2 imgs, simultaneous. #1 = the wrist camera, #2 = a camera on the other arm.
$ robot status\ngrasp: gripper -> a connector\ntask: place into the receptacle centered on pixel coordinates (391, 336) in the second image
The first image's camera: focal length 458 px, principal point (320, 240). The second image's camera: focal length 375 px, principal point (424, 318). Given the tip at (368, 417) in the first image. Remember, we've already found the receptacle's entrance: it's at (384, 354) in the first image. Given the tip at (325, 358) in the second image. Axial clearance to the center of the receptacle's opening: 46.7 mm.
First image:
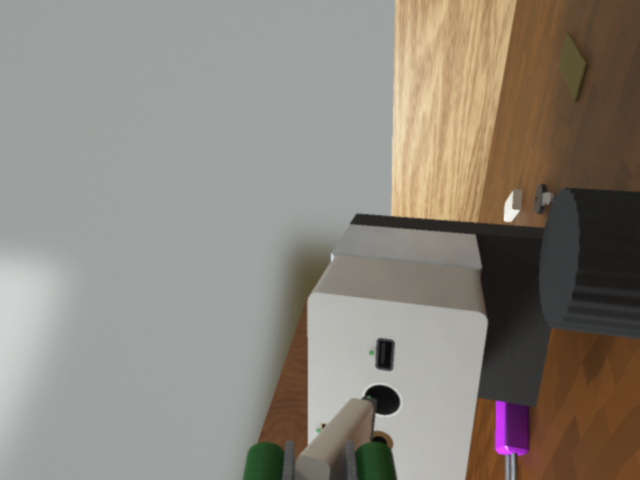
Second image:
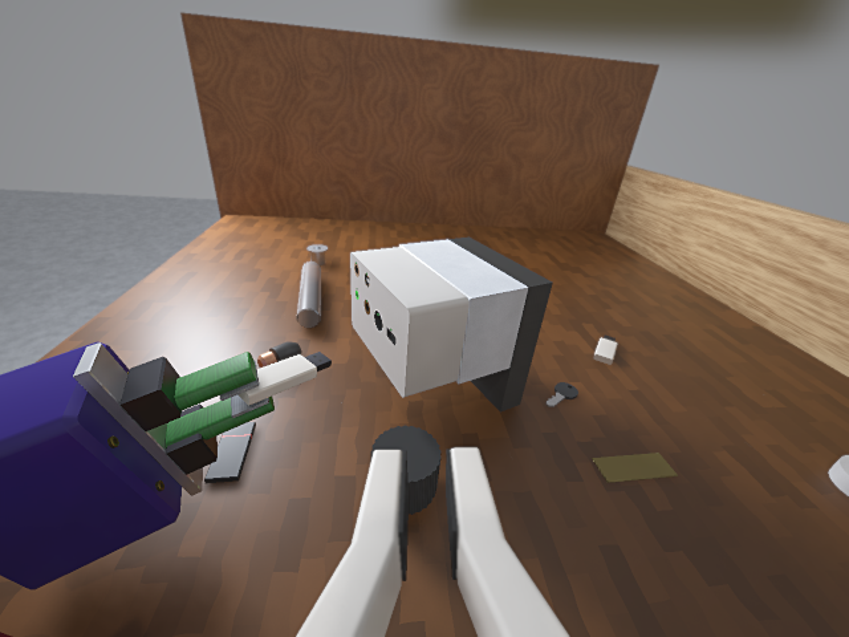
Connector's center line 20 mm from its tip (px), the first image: (350, 442)
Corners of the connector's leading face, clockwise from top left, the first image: (362, 395), (377, 399), (373, 438), (358, 435)
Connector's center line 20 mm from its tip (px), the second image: (295, 370)
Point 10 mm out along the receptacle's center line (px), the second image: (377, 339)
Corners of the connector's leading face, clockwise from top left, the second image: (319, 351), (331, 360), (331, 366), (319, 357)
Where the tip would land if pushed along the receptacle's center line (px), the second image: (395, 342)
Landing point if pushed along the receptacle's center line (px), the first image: (386, 337)
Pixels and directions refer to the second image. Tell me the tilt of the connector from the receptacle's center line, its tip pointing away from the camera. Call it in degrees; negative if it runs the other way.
20
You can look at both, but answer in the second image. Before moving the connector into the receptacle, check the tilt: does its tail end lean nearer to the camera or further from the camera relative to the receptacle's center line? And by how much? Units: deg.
20° nearer
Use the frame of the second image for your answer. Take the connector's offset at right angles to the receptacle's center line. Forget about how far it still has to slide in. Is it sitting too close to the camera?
Yes
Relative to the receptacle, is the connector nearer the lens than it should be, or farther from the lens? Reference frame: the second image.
Nearer
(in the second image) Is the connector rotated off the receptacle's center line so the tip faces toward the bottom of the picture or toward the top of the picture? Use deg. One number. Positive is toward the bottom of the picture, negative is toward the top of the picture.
-7
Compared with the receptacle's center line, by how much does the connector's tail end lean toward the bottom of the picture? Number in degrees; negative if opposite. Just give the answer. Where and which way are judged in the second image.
7
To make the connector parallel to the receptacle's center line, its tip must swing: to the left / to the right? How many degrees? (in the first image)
8° left
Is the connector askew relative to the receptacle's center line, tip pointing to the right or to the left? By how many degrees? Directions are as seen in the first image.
8° right
